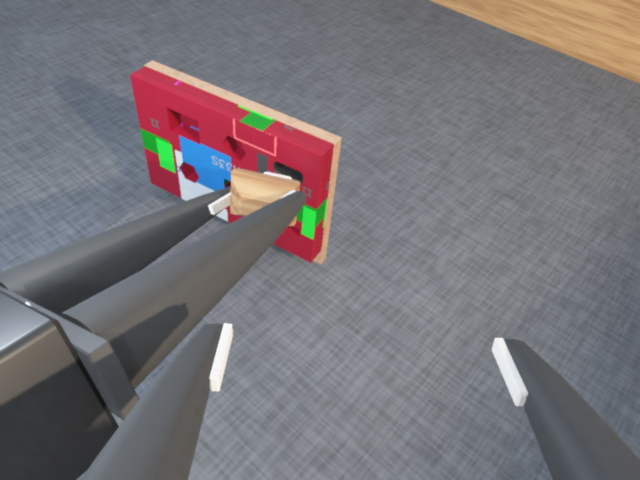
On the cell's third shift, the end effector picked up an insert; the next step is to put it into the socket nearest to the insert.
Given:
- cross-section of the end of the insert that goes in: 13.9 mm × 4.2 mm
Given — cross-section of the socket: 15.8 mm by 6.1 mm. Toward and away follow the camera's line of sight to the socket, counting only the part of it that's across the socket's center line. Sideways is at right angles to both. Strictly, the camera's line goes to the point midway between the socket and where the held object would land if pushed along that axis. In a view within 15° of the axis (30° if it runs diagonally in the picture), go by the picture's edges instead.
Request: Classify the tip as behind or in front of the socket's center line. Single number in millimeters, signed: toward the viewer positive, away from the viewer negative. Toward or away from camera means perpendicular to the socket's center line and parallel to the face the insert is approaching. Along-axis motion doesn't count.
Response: 2.4
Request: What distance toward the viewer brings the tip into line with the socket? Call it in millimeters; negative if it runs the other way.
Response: -2.4
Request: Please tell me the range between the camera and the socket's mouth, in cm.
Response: 26.3 cm
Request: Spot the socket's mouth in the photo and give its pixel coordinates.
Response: x=288, y=172
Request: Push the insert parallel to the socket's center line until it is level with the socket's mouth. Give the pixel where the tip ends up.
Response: x=288, y=168
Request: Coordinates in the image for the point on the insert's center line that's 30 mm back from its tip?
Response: x=257, y=207
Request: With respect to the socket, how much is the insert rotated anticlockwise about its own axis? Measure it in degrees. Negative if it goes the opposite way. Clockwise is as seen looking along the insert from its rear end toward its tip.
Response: 3
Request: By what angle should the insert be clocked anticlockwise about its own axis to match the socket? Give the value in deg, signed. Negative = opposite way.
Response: -3
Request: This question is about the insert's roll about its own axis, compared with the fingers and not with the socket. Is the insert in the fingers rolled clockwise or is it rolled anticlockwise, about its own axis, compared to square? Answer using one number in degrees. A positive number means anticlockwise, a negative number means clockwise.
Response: -22
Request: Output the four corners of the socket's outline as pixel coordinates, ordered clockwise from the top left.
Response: x=274, y=161, x=302, y=173, x=301, y=183, x=274, y=171
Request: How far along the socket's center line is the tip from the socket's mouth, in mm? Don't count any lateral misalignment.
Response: 9.2 mm
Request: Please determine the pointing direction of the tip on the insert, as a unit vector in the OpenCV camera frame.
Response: [0.23, -0.51, 0.83]
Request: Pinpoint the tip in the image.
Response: x=277, y=178
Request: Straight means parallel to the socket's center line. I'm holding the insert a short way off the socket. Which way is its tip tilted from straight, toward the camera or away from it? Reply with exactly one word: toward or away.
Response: away
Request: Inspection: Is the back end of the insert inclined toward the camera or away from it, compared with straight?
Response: The back end is inclined 19° toward the camera.
